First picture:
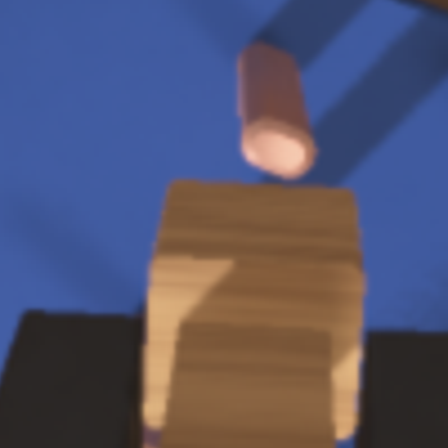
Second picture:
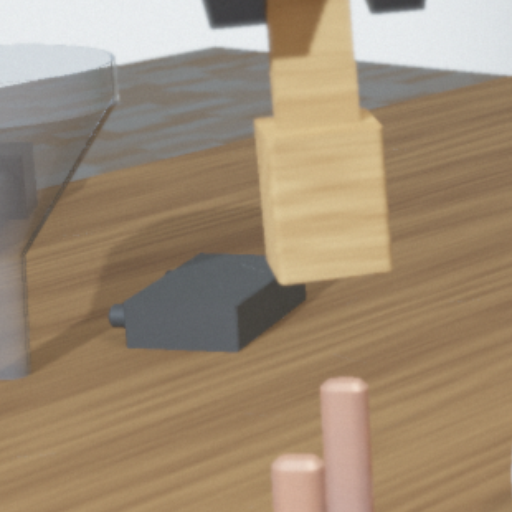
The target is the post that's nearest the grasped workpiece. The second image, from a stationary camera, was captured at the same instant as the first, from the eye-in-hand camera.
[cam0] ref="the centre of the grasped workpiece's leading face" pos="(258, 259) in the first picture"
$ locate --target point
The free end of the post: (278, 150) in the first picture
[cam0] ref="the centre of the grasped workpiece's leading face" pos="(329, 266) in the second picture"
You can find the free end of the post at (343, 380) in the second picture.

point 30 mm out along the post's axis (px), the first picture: (289, 230)
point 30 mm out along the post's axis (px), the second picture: (334, 194)
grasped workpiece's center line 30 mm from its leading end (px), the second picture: (313, 73)
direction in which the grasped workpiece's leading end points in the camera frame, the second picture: [0.04, 0.95, 0.31]
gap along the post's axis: 20.1 mm
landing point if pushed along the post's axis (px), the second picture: (336, 392)
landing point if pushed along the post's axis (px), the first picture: (254, 203)
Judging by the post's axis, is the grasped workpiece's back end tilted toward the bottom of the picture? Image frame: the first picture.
yes
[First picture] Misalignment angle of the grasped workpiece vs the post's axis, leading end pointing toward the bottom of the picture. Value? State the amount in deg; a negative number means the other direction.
-2
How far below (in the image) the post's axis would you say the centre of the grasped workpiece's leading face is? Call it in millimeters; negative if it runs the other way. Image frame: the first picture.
5.5
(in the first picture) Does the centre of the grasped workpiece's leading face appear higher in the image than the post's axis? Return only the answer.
no
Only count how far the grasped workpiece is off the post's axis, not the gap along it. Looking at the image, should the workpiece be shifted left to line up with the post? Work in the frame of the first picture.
No
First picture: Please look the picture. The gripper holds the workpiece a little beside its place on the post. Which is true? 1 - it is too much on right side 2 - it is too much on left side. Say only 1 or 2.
2
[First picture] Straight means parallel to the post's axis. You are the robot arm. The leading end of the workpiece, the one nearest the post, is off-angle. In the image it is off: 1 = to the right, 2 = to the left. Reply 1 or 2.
1
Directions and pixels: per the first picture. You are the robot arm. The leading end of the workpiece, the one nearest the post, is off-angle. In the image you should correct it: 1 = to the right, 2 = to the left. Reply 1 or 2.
2
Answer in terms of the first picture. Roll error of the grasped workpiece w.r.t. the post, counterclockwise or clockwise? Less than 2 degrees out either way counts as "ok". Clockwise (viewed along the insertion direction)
counterclockwise
